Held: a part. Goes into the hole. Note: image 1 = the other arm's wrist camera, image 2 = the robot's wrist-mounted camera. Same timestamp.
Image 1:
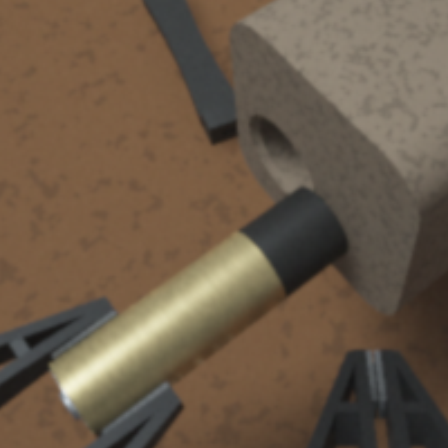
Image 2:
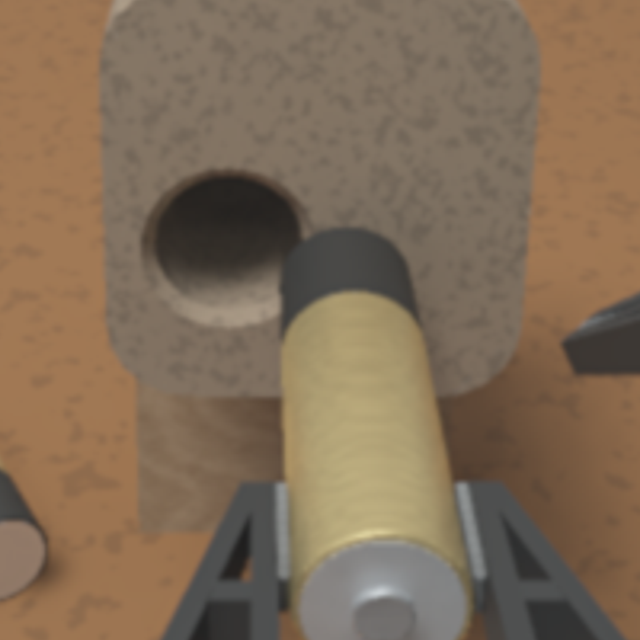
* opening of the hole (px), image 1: [280, 159]
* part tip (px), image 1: [323, 219]
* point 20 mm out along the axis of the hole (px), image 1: [210, 207]
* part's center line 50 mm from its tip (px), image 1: [137, 356]
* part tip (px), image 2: [345, 284]
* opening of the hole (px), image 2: [228, 249]
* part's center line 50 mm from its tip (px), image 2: [371, 513]
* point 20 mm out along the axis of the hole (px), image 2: [227, 321]
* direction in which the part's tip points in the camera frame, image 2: [0.00, -0.37, 0.93]
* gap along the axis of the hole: 0.4 mm
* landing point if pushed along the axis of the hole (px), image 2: [344, 282]
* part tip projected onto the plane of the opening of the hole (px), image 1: [324, 218]
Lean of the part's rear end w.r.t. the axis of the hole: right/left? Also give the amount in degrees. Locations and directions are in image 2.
0 deg
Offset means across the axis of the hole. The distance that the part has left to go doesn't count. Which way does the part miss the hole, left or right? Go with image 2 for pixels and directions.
right
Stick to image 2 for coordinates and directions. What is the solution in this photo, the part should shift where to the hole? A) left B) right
A
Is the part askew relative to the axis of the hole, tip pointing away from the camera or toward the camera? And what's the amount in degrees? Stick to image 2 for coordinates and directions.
toward, 1 deg
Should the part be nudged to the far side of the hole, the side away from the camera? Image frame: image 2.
No
